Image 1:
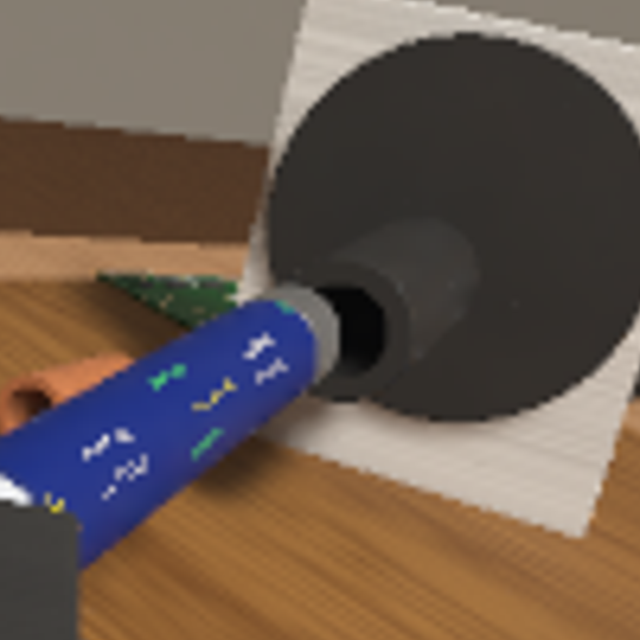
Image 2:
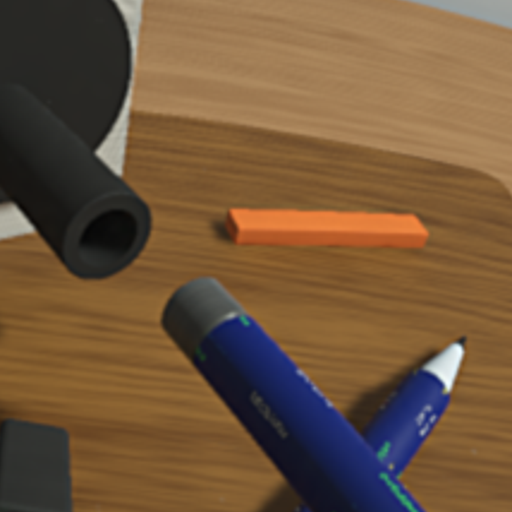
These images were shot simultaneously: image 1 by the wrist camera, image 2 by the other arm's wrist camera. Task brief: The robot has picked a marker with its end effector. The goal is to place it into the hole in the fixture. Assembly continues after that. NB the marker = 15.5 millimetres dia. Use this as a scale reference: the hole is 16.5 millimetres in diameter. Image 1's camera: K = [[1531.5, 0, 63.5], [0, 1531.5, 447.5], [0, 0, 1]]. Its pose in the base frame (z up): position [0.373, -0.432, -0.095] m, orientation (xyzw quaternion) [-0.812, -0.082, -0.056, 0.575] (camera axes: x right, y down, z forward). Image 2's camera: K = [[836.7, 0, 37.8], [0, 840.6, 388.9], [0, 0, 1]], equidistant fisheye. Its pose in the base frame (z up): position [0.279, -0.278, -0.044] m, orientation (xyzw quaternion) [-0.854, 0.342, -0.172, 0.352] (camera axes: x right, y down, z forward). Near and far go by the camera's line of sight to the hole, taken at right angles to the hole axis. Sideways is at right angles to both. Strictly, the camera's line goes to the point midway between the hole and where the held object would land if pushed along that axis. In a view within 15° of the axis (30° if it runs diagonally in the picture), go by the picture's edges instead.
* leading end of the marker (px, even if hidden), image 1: [291, 335]
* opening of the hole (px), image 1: [340, 331]
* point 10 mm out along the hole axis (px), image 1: [326, 341]
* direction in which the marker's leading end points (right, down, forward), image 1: [0.40, -0.25, 0.88]
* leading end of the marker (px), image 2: [189, 305]
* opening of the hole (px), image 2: [108, 238]
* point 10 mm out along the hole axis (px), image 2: [128, 260]
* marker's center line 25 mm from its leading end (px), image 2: [257, 382]
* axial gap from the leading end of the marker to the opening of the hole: 35.2 mm
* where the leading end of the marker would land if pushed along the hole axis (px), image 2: [109, 218]
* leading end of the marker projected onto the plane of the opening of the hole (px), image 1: [346, 299]
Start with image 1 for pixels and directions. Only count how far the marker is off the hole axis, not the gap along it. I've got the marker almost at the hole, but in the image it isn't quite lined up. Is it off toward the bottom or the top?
top
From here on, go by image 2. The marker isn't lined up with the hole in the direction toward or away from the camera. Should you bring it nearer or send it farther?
Farther
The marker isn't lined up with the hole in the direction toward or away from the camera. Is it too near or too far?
Too near
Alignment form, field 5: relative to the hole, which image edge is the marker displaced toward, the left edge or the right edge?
Right edge
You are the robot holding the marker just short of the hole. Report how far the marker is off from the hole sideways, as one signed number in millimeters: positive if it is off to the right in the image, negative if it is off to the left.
+3.4 mm
